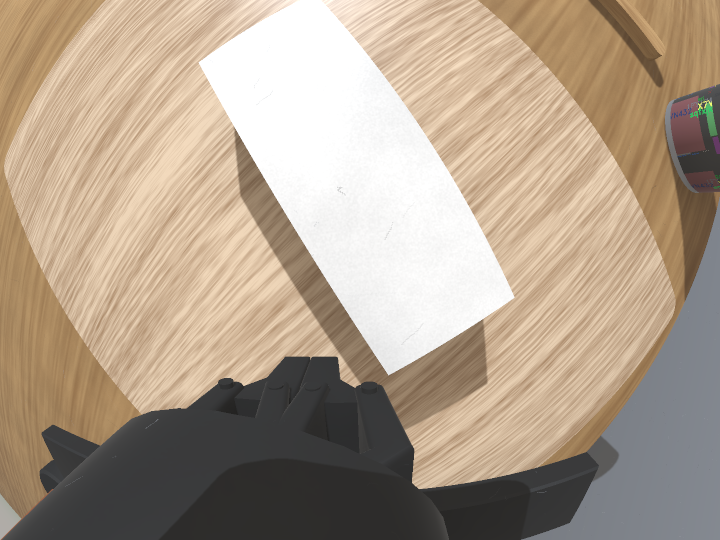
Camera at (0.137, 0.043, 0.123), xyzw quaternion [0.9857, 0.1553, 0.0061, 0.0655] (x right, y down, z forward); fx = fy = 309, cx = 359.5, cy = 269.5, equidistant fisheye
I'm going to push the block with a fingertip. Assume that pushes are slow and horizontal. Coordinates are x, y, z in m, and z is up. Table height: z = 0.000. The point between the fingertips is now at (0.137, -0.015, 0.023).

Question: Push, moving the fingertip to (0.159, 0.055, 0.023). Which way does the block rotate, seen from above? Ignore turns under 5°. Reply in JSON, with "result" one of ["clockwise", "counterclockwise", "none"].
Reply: {"result": "counterclockwise"}

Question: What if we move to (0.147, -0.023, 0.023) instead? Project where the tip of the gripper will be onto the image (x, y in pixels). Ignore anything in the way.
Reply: (333, 409)

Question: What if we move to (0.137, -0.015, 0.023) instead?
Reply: (313, 383)
